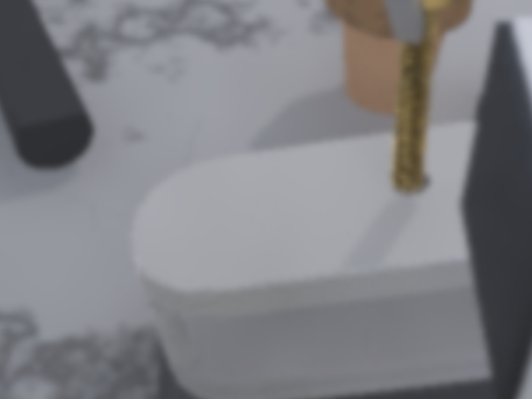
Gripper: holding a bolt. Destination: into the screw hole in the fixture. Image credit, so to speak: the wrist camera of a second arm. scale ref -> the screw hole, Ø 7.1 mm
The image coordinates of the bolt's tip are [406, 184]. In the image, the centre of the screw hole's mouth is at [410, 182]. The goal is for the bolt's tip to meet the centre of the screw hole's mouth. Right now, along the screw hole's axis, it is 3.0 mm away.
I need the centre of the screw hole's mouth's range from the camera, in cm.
20.3 cm
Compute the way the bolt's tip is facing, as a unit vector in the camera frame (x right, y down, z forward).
[-0.02, 0.93, 0.35]
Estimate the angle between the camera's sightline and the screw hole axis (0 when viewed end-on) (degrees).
48.9°
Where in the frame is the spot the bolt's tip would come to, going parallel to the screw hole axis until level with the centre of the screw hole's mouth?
[408, 196]
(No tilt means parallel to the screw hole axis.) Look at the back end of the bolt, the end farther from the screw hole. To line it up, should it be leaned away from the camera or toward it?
Toward it
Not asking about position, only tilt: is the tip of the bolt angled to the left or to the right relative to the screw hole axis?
Left
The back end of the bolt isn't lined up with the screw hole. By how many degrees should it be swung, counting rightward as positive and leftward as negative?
-11.5°
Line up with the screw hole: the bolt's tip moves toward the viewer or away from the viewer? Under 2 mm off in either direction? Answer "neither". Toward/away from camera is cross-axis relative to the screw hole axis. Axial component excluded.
Away
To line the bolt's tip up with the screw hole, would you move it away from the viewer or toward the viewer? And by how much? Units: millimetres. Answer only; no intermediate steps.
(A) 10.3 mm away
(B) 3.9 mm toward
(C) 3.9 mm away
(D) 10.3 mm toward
C
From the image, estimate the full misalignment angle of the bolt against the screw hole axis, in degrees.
18.0°
